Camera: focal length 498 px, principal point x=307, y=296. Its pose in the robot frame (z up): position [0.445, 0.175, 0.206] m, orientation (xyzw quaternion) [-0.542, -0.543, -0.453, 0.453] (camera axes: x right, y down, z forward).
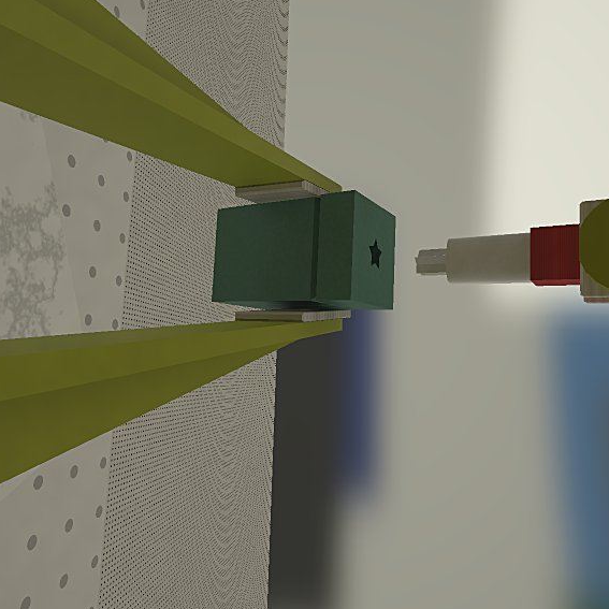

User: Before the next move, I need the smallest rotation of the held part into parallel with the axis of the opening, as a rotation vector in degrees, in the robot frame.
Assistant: [0, 0, 0]
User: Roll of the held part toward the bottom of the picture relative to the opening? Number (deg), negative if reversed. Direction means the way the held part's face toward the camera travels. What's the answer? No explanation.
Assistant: 0
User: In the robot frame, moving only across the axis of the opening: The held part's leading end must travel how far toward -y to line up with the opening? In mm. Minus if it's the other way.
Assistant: +1.0
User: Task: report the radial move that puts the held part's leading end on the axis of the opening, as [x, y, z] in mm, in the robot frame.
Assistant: [-2.2, -1.0, -0.4]
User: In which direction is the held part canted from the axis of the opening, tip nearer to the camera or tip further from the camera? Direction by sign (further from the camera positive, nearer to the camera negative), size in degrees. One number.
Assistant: 0
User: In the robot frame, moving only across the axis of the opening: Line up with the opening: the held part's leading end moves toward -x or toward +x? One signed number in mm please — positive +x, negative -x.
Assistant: -2.2
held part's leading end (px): x=418, y=263
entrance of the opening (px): x=375, y=254
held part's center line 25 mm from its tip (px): x=569, y=255
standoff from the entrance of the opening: 8.3 mm
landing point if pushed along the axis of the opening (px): x=377, y=265
